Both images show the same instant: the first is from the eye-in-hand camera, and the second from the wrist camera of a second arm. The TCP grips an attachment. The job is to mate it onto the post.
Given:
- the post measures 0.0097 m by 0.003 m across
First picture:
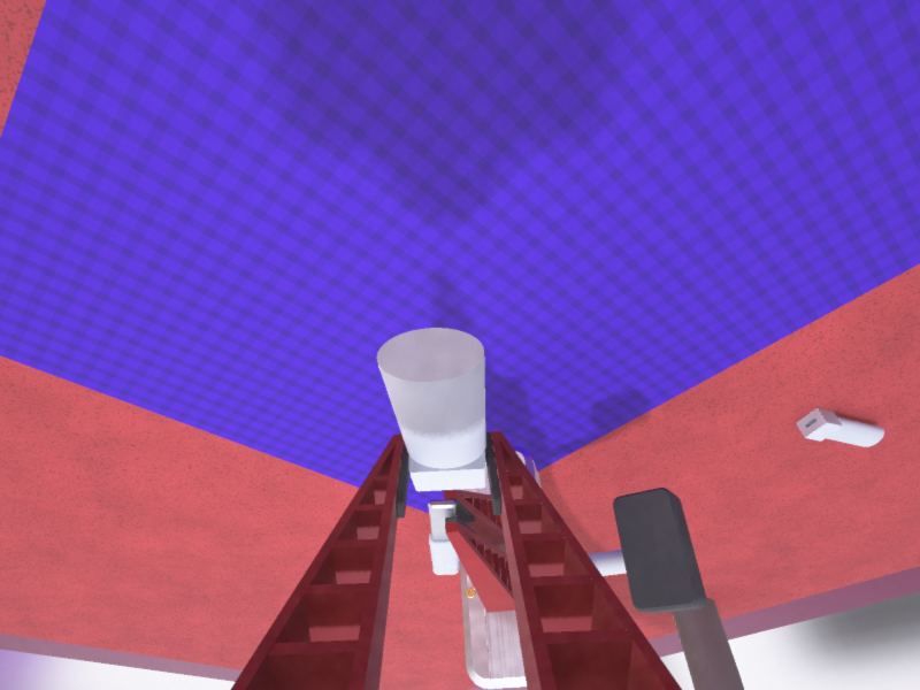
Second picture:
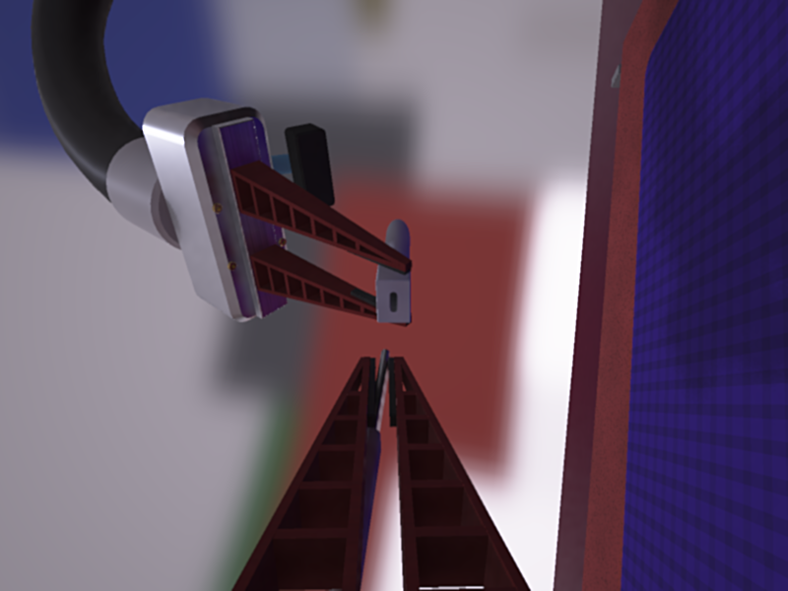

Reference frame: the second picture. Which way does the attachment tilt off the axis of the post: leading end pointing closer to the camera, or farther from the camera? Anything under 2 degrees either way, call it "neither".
closer
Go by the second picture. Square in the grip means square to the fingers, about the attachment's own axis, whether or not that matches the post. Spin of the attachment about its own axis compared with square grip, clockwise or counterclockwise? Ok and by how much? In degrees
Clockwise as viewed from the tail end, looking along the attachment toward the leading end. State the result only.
0 degrees
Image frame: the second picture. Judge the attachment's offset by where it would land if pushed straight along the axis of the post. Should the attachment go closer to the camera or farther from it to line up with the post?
Farther
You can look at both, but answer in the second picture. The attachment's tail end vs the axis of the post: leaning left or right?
left
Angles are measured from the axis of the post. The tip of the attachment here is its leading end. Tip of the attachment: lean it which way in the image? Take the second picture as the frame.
Left
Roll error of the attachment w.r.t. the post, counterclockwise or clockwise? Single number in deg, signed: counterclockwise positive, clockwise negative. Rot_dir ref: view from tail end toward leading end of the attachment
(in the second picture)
0
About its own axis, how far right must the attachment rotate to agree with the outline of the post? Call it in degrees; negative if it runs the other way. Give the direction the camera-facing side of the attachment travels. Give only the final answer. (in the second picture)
0
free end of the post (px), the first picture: (442, 503)
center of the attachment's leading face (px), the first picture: (450, 466)
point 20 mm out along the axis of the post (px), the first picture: (440, 479)
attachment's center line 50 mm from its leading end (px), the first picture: (436, 386)
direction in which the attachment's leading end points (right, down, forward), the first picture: [0.05, 0.55, 0.84]
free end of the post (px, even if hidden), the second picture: (386, 357)
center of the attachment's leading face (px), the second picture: (393, 302)
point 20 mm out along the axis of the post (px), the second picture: (391, 323)
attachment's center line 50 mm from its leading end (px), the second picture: (397, 249)
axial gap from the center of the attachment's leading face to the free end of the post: 30.3 mm
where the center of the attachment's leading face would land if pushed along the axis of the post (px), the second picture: (384, 351)
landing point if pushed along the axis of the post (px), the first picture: (451, 503)
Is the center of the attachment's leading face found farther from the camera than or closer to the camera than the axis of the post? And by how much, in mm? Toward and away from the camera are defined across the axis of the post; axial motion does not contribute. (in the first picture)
closer, 0.4 mm
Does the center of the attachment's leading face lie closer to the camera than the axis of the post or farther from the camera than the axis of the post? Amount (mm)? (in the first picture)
closer, 0.4 mm
